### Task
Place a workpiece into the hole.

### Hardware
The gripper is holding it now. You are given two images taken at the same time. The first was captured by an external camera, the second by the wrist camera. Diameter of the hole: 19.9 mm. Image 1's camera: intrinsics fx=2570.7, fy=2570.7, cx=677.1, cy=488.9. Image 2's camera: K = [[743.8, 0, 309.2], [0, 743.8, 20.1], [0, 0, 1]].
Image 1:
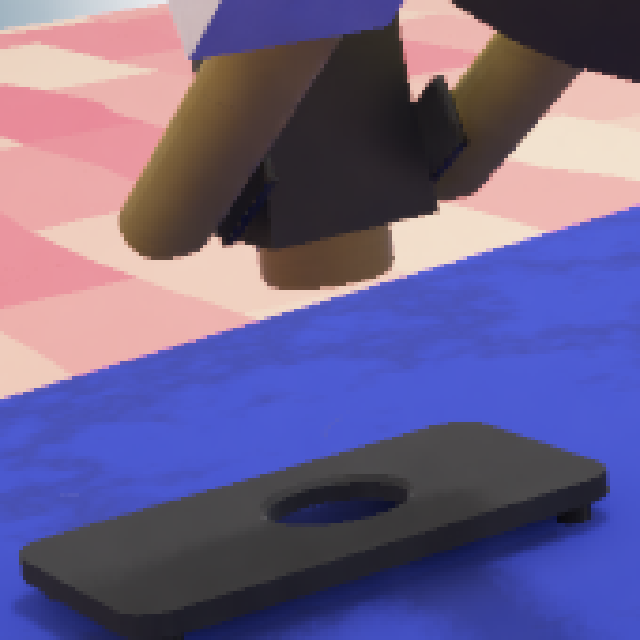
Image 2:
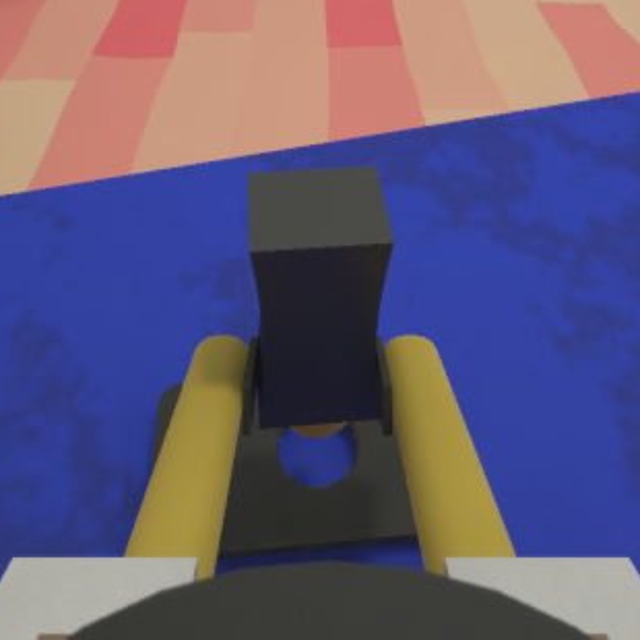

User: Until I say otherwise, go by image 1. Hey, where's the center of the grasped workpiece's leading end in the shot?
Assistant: (328, 274)
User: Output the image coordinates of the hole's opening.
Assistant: (337, 499)
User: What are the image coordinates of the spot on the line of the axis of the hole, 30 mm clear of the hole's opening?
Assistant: (306, 288)
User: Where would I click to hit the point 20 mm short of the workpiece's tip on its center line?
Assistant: (306, 123)
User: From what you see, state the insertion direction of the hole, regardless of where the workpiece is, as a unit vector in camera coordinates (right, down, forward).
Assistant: [0.10, 0.95, 0.31]
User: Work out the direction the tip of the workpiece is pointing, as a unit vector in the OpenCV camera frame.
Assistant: [0.10, 0.95, 0.30]
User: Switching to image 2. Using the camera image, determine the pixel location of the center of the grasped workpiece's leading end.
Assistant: (315, 399)
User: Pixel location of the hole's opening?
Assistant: (317, 443)
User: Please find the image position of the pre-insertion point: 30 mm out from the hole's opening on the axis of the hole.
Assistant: (317, 369)
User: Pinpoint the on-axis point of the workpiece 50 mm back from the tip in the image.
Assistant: (316, 233)
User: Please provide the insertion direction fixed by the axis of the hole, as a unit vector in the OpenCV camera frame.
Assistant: [0.00, 0.86, 0.50]
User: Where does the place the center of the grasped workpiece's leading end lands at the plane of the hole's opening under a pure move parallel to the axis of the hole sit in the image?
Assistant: (314, 484)
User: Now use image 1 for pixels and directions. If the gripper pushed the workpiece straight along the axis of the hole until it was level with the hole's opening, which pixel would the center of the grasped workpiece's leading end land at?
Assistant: (363, 516)
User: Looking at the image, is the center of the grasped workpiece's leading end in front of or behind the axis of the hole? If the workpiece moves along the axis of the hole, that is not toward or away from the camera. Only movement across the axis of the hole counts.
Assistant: In front
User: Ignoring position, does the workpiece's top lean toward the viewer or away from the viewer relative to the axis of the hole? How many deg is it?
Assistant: 0 degrees
